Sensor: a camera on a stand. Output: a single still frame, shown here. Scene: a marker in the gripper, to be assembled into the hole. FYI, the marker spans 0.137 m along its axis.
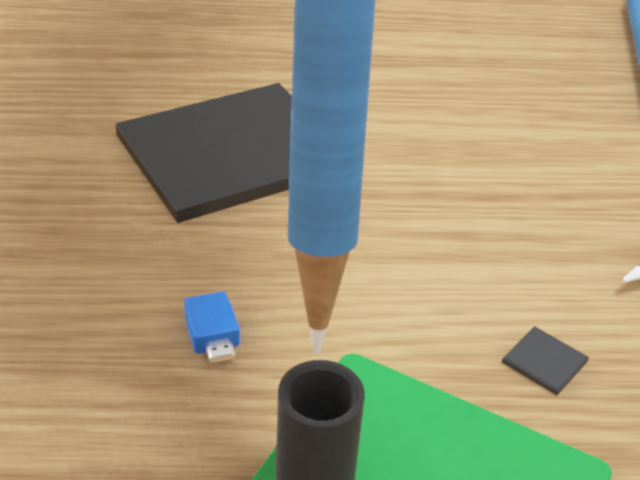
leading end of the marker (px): [316, 351]
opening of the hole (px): [321, 392]
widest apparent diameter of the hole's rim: 67 px
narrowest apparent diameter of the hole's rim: 51 px
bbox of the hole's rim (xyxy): [288, 367, 354, 418]
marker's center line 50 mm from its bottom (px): [327, 152]
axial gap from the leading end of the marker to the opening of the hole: 16.1 mm
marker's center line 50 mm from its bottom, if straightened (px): [328, 174]
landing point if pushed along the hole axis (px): [313, 397]
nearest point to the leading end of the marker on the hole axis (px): [324, 345]
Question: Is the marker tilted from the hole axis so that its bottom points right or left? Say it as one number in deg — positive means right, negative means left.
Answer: +1
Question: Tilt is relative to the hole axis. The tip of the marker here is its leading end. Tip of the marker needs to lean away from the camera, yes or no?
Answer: Yes
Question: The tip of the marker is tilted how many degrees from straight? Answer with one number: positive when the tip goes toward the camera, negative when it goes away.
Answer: +10°
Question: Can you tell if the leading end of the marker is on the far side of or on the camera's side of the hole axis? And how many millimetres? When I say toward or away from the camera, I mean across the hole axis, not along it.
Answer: camera's side, 1.9 mm
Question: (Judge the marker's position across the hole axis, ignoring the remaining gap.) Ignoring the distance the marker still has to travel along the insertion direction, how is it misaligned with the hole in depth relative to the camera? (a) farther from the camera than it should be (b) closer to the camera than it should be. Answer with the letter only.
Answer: b
